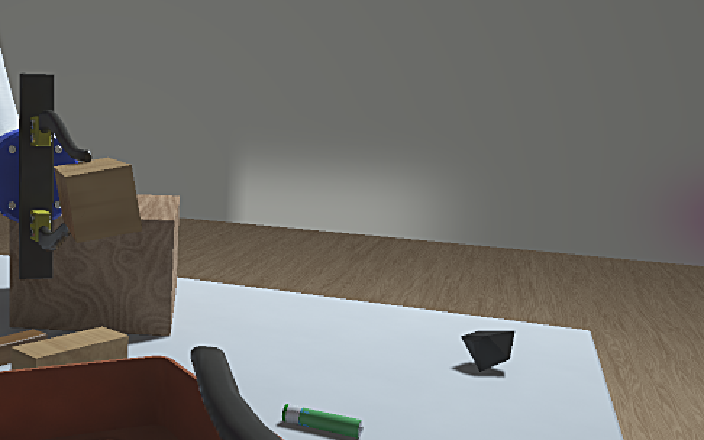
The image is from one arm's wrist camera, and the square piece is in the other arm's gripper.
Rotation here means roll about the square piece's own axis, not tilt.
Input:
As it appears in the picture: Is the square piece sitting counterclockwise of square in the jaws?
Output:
yes

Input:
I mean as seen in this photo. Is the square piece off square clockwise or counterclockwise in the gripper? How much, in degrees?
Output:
counterclockwise, 10°

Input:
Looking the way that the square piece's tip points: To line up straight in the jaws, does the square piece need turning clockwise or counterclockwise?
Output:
counterclockwise

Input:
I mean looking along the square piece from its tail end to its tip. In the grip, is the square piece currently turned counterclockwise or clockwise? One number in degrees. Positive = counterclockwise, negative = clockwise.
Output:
-10
